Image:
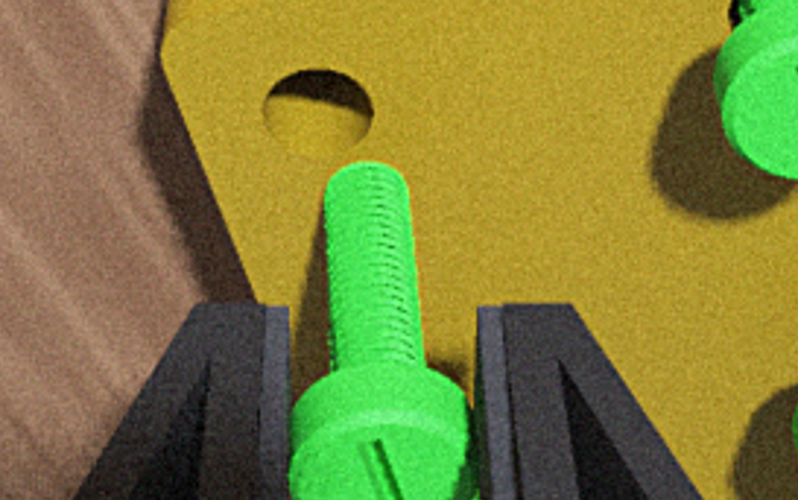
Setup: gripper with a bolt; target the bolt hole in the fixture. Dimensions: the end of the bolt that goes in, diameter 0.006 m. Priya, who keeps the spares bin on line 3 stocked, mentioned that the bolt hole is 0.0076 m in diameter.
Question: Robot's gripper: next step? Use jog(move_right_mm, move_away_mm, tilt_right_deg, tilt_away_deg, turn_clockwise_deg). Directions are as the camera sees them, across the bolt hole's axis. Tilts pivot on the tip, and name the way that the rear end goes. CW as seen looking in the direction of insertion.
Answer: jog(-3.3, -6.7, -2, 0, 0)
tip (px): [366, 192]
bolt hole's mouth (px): [317, 113]
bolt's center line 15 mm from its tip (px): [376, 346]
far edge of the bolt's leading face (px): [365, 224]
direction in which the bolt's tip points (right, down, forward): [-0.04, -0.55, 0.84]
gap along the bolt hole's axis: 0.3 mm
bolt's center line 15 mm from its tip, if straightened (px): [367, 345]
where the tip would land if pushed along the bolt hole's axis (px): [366, 190]
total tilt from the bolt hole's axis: 2°
